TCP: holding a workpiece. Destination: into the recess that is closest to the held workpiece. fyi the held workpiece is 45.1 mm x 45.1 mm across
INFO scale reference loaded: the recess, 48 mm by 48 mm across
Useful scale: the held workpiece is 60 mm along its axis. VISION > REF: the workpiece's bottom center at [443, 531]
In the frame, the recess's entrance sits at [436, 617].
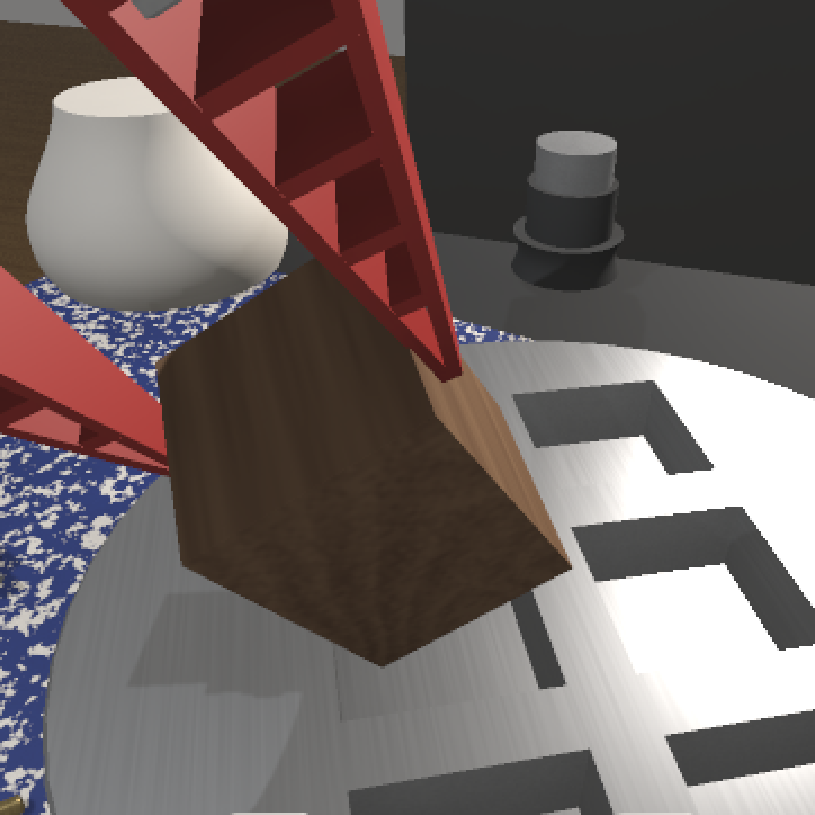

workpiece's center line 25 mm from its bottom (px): [386, 481]
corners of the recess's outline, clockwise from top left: [323, 559], [511, 534], [566, 685], [340, 722]
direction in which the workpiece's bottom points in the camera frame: [0.43, 0.42, 0.80]
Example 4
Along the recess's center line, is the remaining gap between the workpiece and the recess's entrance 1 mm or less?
no
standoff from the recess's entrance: 21.8 mm
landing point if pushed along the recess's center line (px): [443, 599]
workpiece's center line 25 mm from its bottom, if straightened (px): [443, 438]
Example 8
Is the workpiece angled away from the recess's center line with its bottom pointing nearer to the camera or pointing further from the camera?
further
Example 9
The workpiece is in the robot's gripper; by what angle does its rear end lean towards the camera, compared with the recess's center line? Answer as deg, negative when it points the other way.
22
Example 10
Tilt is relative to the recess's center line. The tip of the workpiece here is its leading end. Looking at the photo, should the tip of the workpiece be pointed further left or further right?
It should be pointed further left.
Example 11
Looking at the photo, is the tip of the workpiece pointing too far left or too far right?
It's pointing too far right.
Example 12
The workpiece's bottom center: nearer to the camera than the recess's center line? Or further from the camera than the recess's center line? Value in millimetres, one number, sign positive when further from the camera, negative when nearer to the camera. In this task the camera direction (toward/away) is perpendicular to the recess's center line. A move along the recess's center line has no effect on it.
5.6
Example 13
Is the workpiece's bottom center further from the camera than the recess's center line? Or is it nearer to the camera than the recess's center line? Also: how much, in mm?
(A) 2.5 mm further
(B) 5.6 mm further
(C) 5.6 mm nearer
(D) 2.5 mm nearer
B
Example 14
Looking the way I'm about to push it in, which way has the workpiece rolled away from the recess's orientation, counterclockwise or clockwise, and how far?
Counterclockwise, 3°.
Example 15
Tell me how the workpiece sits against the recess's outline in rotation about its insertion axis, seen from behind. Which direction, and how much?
Counterclockwise, 3 degrees
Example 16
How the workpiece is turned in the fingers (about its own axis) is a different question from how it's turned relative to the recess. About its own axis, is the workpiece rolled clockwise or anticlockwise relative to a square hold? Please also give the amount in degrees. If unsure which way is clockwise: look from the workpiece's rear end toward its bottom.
anticlockwise, 12°
